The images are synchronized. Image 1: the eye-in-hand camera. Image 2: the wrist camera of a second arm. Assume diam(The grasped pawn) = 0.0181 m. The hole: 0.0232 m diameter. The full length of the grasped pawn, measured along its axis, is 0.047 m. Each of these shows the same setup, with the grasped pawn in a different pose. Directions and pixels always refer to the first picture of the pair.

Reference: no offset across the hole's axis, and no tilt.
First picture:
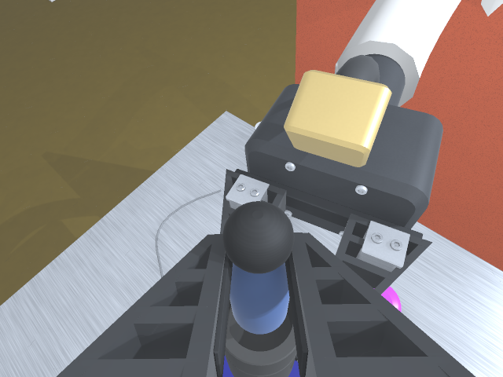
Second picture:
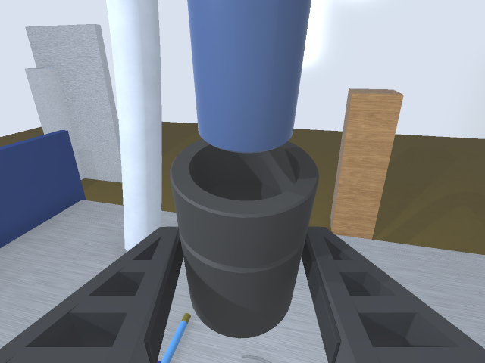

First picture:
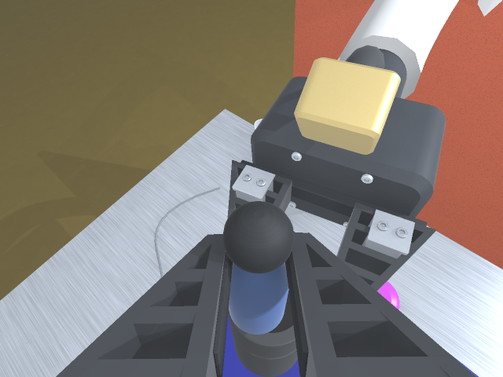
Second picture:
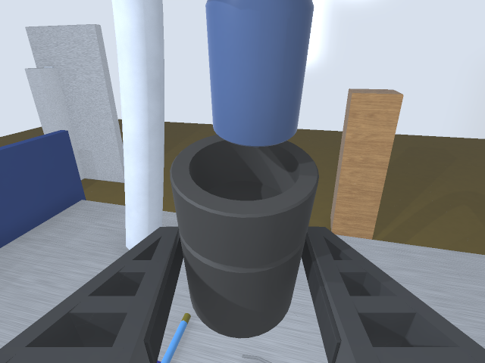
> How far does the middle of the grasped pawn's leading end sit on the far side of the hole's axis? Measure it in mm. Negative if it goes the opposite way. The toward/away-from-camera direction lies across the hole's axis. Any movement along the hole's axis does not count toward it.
-5.1
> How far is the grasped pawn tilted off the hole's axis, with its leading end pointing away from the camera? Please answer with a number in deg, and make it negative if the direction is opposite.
0
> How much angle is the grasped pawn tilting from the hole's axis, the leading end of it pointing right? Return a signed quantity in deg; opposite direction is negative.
-1

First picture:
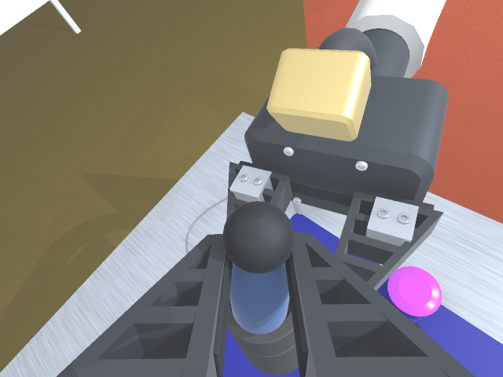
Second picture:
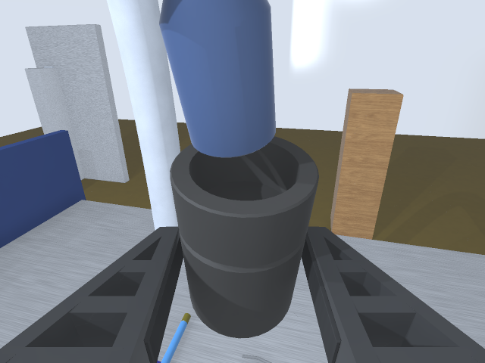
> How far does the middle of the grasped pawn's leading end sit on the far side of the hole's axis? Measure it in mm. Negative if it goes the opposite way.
-5.0
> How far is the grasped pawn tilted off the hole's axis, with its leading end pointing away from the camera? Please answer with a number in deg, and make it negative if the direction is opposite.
3
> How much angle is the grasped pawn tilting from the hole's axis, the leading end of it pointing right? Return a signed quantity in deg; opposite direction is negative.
-8

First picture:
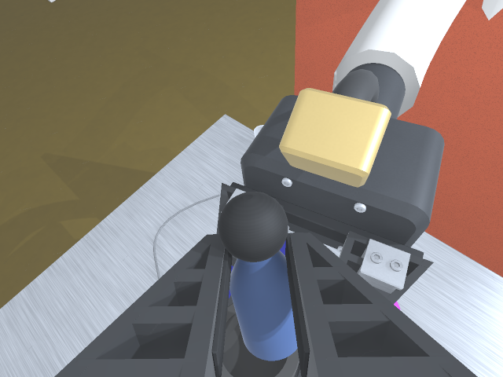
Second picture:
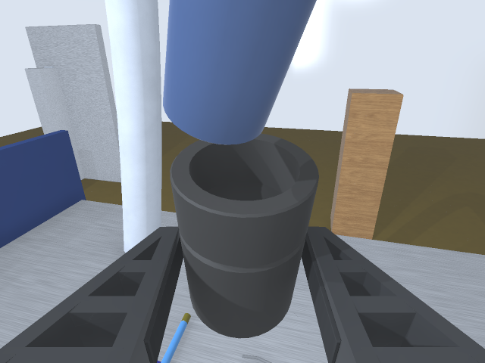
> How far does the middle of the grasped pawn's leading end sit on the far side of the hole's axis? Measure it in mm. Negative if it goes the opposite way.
-0.3
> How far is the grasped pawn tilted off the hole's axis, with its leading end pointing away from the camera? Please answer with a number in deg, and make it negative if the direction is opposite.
-17
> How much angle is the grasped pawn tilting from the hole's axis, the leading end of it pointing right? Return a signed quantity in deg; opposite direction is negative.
8

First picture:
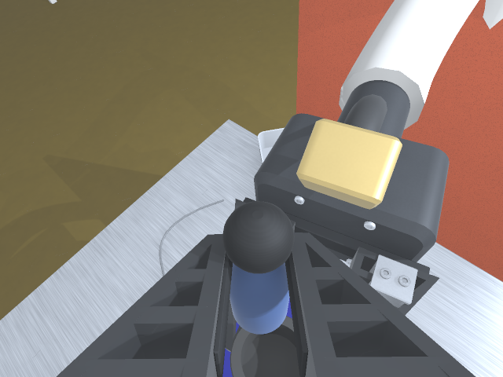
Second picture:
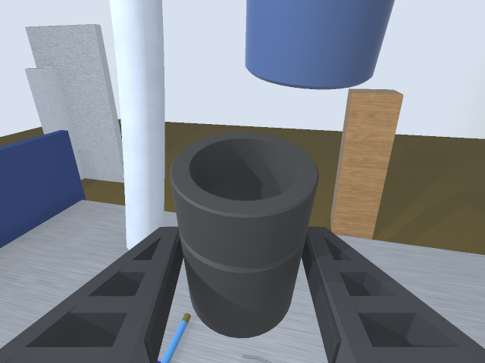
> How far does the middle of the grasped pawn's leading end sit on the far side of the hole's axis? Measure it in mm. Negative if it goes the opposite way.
9.6
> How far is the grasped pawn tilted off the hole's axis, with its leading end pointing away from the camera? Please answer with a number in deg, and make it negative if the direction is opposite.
0
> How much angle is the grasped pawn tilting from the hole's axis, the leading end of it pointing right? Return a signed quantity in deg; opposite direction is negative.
0

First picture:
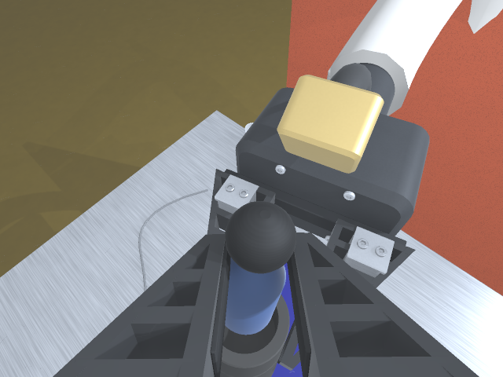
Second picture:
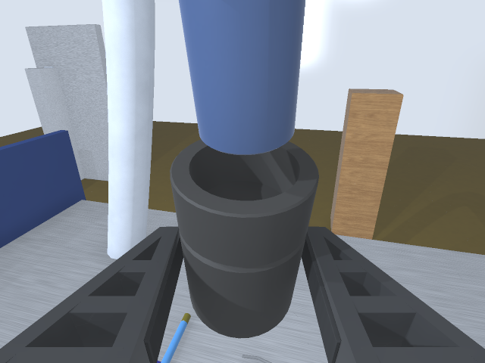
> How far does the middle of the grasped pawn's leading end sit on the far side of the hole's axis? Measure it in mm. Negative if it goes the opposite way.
0.4
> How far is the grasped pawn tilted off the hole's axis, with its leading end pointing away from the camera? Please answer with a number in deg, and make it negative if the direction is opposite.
0
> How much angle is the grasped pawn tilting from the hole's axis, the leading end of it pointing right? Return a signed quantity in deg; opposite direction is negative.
-4
